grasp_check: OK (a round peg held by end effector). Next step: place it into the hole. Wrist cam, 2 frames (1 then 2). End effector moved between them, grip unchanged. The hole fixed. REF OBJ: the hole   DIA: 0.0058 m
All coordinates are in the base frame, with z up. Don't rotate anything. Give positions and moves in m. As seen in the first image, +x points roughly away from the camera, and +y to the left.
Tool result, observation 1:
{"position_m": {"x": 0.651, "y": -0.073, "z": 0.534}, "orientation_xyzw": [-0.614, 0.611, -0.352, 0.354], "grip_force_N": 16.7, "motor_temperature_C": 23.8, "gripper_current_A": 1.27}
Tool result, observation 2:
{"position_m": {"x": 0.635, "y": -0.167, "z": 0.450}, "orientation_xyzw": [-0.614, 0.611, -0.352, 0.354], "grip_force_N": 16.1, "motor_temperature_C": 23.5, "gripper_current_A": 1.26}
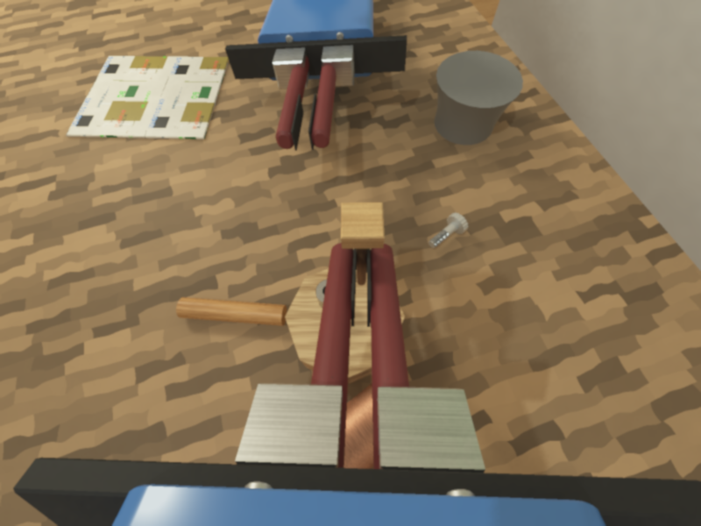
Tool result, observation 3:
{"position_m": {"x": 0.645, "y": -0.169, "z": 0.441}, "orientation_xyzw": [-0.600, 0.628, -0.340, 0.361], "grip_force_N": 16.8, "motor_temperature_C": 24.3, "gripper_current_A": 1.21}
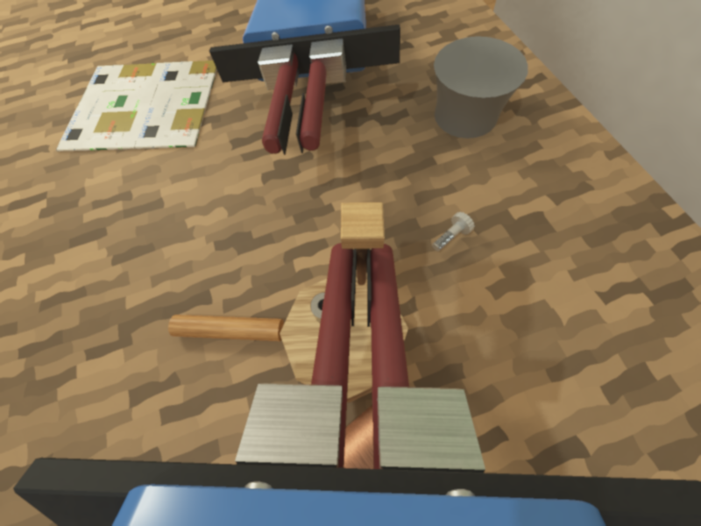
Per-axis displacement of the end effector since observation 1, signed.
{"x": -0.006, "y": -0.096, "z": -0.093}

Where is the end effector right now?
{"x": 0.645, "y": -0.169, "z": 0.441}
